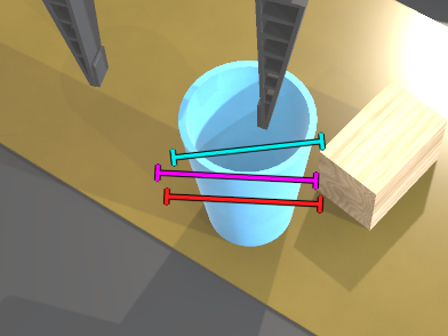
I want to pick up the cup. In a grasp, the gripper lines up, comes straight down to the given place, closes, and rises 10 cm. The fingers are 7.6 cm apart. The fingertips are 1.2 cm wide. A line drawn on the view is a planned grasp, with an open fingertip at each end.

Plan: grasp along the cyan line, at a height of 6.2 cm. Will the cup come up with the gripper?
Yes
